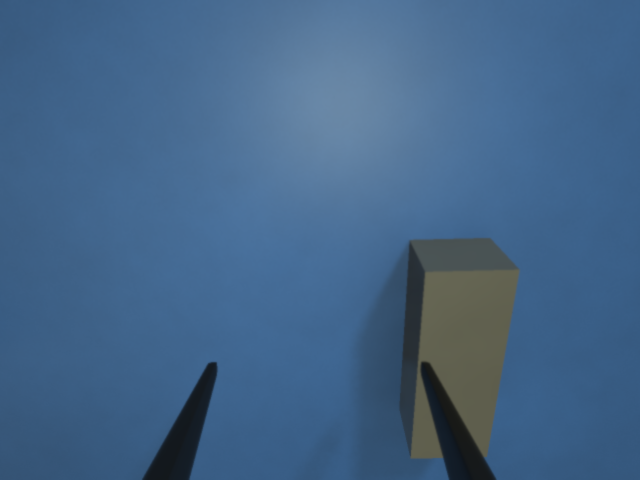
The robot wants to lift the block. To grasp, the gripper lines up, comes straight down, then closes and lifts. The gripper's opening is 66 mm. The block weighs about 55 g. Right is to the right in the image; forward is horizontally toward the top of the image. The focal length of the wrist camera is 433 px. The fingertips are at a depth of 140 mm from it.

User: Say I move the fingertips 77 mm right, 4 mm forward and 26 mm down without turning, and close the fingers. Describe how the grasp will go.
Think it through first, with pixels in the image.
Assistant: Open fingertips: (435, 311) and (610, 311)
Their height above the table: 7 mm
Way in: a finger hits the block at (443, 344).
Answer: A finger hits the block on the way in.

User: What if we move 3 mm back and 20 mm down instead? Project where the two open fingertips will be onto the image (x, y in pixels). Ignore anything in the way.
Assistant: (229, 335) and (408, 334)

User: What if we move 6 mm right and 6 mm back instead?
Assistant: (238, 381) and (438, 381)

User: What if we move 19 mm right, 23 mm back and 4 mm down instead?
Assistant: (279, 411) and (465, 411)
